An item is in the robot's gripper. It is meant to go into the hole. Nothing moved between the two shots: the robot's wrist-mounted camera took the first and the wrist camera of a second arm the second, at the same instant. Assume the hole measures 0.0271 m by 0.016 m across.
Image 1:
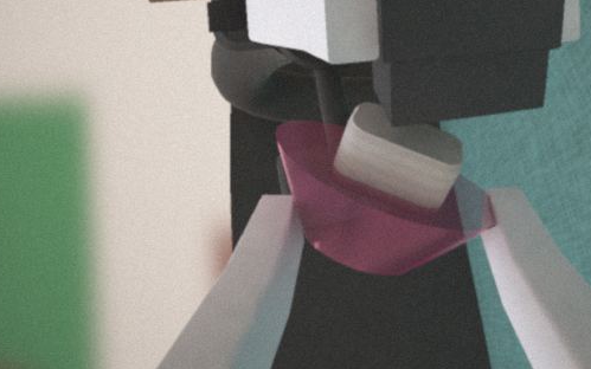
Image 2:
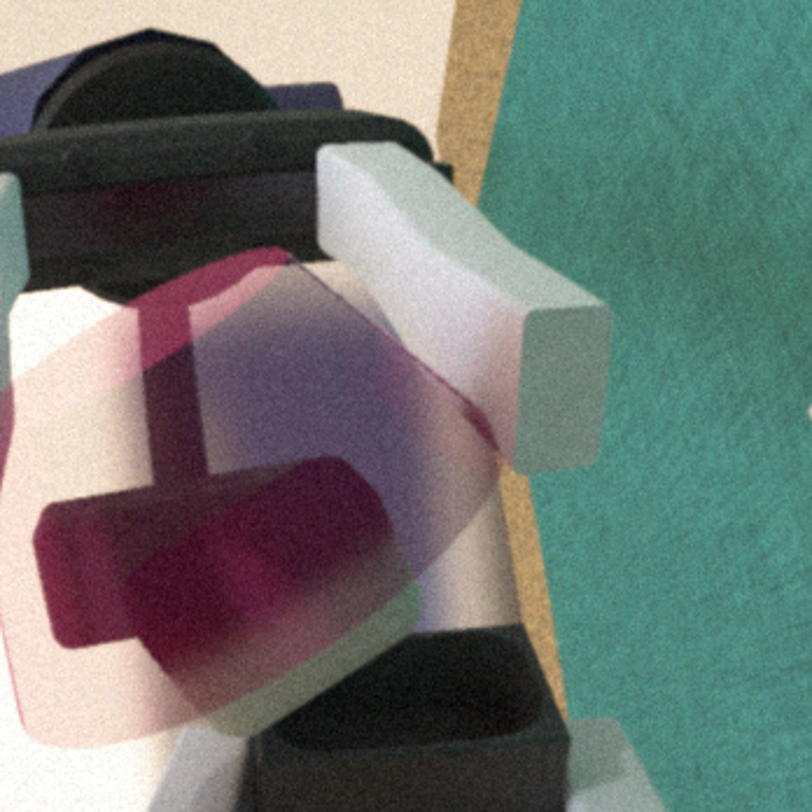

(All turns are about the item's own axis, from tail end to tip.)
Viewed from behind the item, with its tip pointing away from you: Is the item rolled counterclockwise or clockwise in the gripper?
counterclockwise
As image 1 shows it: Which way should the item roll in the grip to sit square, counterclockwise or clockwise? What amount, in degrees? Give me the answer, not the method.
counterclockwise, 12 deg
